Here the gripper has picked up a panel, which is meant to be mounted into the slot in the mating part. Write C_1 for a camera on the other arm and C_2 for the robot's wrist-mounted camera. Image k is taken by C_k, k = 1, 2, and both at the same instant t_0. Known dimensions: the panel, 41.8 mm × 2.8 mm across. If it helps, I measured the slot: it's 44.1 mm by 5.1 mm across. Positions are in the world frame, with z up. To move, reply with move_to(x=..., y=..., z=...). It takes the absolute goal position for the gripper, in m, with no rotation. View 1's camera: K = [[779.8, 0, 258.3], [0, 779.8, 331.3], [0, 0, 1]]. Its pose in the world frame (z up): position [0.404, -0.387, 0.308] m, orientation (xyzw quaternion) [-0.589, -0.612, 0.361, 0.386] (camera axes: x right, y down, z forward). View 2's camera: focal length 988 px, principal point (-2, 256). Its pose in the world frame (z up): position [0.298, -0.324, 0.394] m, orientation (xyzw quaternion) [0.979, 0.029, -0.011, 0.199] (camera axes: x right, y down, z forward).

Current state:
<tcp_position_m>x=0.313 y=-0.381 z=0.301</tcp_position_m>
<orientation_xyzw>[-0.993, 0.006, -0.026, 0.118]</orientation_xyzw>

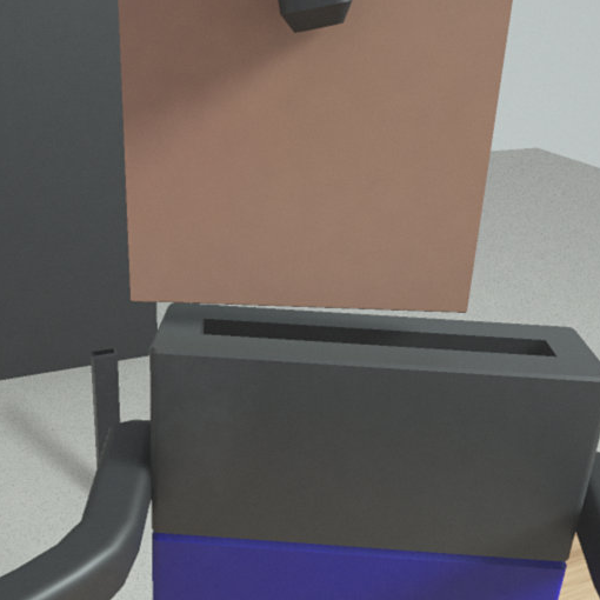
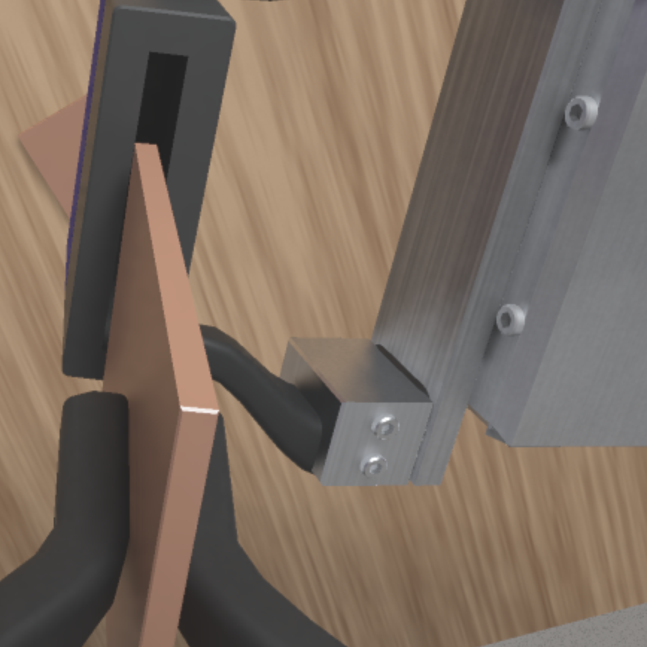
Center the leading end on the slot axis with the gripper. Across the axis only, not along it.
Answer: move_to(x=0.314, y=-0.371, z=0.301)
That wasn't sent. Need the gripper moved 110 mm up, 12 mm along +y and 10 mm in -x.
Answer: move_to(x=0.303, y=-0.369, z=0.411)
